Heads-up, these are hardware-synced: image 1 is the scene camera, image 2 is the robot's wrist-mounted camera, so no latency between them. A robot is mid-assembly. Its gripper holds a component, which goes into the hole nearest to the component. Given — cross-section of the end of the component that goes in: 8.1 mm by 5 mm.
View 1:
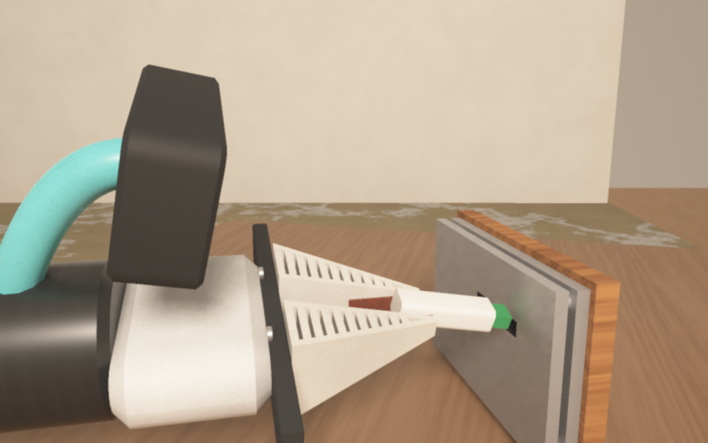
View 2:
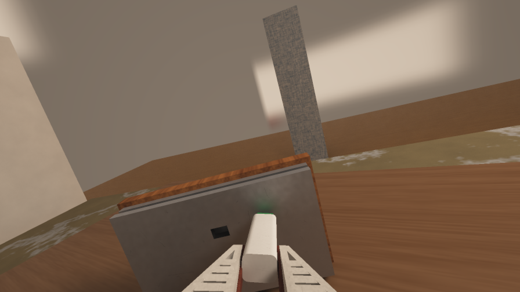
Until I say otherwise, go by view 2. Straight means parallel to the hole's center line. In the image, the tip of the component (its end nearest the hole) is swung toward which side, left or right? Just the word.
right
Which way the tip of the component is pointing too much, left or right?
It points too much to the right.
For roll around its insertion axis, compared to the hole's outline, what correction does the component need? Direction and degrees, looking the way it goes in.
Counterclockwise 16°
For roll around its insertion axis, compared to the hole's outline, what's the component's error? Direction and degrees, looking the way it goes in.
Clockwise 16°
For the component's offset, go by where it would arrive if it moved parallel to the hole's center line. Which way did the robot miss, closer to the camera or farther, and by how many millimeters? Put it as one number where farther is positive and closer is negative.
-4 mm
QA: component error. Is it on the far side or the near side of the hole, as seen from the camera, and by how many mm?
Near side, 4 mm
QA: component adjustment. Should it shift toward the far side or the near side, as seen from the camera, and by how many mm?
Far side, 4 mm
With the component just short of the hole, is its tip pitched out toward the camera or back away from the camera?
Back away from the camera
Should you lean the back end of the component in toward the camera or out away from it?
away
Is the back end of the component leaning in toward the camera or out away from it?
toward
